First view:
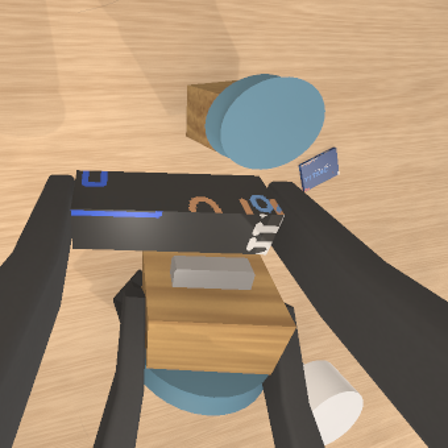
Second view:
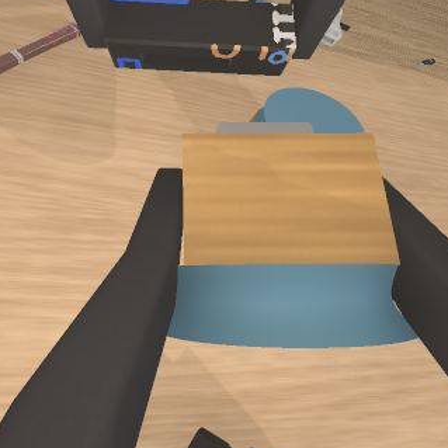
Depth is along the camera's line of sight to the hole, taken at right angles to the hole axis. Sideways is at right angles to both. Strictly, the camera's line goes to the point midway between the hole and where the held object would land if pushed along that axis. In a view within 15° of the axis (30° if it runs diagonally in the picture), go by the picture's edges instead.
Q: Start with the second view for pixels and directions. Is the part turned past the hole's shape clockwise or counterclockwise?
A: counterclockwise
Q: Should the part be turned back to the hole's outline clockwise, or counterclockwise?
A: clockwise
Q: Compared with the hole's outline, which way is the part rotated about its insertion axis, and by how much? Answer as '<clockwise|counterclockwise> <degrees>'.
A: counterclockwise 1.9
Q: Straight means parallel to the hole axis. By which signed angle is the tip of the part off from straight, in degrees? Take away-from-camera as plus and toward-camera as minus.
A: +4.5°
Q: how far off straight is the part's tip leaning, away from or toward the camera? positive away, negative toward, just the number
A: +4.5°
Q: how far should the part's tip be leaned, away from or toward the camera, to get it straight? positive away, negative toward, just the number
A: -4.5°
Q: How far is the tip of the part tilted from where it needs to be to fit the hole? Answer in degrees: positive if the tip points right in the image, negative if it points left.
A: -2.6°
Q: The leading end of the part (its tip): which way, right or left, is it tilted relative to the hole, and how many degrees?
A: Left, 2.6°
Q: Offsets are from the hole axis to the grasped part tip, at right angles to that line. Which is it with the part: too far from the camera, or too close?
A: Too far from the camera, 4.9 mm.
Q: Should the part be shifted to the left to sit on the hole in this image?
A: Yes
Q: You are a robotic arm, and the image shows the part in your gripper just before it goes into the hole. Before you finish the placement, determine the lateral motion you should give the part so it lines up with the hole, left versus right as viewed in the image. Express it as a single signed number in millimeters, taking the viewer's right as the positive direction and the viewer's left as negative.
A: -23.5 mm
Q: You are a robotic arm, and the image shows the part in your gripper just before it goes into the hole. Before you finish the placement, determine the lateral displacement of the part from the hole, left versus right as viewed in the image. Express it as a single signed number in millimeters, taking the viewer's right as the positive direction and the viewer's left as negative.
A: +23.5 mm
